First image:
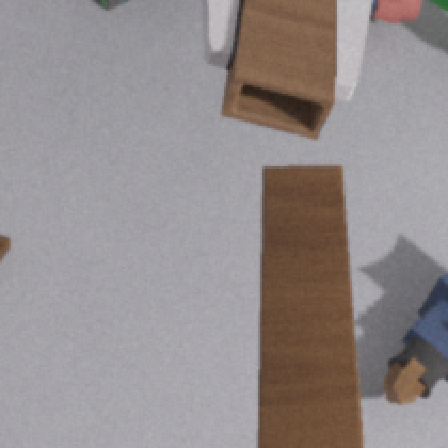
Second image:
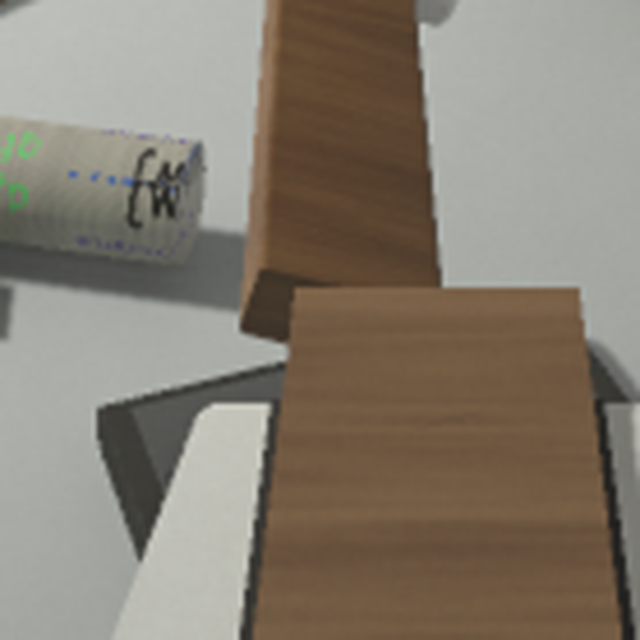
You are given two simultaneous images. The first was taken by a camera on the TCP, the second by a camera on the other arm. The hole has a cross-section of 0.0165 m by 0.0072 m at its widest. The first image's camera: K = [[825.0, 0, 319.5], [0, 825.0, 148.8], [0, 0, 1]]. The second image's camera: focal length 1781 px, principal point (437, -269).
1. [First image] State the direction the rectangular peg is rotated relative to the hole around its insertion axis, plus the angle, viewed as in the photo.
counterclockwise, 18°
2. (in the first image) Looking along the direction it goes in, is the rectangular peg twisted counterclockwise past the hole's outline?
Yes.
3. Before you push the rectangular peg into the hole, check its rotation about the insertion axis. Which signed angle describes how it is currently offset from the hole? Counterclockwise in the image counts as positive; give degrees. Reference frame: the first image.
+18°
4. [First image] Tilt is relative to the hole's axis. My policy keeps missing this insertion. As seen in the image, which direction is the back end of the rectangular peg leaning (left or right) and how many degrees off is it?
Right, 3 degrees
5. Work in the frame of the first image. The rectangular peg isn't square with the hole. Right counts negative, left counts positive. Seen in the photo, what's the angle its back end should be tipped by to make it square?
3°
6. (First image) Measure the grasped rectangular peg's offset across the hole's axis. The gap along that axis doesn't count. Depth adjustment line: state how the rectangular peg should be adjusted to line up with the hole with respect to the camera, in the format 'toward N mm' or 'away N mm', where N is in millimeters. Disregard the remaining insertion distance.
toward 7.7 mm
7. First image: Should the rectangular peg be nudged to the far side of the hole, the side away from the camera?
No
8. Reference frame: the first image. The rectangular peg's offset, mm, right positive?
5.8 mm
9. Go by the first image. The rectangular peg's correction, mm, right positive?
-5.8 mm
